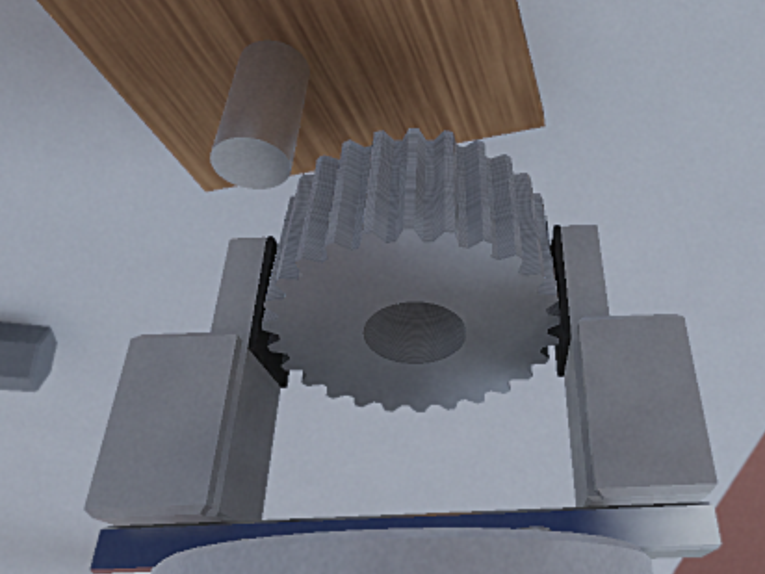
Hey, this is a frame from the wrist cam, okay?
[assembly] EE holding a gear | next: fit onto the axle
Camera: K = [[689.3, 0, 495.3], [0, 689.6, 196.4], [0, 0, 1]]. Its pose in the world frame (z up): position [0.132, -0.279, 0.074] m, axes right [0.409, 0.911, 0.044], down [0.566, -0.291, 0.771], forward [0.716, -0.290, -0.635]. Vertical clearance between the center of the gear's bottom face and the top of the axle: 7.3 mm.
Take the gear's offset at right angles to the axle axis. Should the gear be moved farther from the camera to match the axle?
No
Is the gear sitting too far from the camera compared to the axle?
Yes
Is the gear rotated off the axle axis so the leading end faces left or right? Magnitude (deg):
1° right
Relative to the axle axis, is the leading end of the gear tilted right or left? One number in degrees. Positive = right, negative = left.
1
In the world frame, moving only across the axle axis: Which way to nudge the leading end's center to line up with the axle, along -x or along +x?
-x
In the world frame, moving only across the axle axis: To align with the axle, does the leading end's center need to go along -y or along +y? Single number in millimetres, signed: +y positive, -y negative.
-22
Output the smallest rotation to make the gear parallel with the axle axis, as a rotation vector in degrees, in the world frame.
[4, 7, 0]
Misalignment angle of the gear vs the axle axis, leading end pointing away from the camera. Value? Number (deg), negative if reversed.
8
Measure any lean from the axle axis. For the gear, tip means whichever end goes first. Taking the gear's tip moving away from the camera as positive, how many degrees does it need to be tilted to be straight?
-8°
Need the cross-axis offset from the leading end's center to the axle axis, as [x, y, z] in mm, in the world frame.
[-23.1, -21.9, 0.0]
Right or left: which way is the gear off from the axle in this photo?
It's off to the right.
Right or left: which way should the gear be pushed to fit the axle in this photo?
It should be pushed to the left.
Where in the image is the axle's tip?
(251, 164)
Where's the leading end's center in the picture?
(418, 231)
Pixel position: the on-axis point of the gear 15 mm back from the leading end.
(416, 292)
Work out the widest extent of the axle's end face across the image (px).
82
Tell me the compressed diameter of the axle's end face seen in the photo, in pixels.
50
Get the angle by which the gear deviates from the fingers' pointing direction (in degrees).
14
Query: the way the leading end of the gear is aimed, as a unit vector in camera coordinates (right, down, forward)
[-0.06, -0.67, 0.74]
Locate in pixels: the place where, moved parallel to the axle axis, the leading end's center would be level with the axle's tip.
(419, 201)
